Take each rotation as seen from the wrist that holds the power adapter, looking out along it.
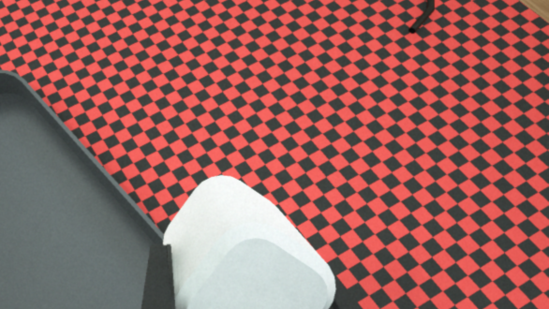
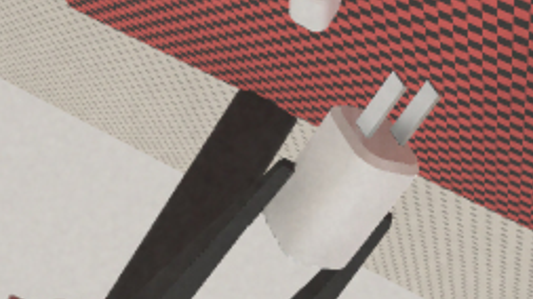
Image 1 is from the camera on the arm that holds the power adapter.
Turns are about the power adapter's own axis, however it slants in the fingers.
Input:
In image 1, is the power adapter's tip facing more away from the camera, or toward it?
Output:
away

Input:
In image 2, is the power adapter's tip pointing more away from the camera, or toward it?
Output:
toward

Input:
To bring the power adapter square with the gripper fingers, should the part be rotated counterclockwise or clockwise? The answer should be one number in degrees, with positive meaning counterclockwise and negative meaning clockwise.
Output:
28
